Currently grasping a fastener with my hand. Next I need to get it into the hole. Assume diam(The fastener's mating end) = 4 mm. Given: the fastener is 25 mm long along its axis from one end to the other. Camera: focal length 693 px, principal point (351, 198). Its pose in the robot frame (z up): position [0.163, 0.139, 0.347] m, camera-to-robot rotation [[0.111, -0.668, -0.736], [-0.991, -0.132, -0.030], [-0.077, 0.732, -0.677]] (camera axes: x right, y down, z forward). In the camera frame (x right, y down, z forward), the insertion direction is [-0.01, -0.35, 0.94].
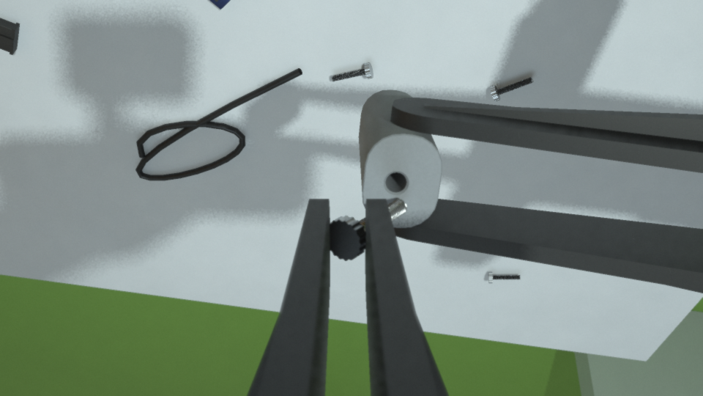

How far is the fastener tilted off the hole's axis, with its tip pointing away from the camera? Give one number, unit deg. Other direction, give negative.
8
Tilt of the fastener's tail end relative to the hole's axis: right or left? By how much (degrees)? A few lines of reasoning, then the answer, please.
Tip at (400, 206)
20 mm back along its center line: (355, 232)
If it were straight, that would be at (407, 239)
The difference has a component of 49.9 px left
At about 4.5 px/mm, that's 49.9 / 4.5 = 11.1 mm
Its tail end leans asin(11.1 / 20) = 34° that way, so its tip points right
So: left, 34°
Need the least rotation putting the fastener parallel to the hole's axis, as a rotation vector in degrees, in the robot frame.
[31, 5, -16]
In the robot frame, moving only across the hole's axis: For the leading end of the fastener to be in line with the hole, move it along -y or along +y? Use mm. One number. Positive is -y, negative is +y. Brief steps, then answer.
Move right ≈ 0.1 mm, along [0.29, -0.94, -0.18]
Move farther from the camera ≈ -5.4 mm, along [-0.84, -0.34, 0.42]
y: 0.1 × -0.94 + -5.4 × -0.34 = 1.7 mm
So: -1.7
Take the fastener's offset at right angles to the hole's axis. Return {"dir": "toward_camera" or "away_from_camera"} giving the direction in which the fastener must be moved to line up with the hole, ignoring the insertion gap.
{"dir": "toward_camera"}
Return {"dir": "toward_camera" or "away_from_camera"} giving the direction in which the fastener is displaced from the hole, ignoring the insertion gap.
{"dir": "away_from_camera"}
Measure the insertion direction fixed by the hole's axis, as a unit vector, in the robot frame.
[-0.46, 0.02, -0.89]
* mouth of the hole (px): (396, 183)
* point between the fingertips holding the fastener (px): (347, 235)
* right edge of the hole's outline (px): (406, 181)
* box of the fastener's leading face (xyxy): [393, 198, 407, 213]
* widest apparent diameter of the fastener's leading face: 16 px
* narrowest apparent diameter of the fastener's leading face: 13 px
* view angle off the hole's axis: 20°
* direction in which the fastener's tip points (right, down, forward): [0.56, -0.29, 0.78]
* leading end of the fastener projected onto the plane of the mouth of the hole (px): (399, 203)
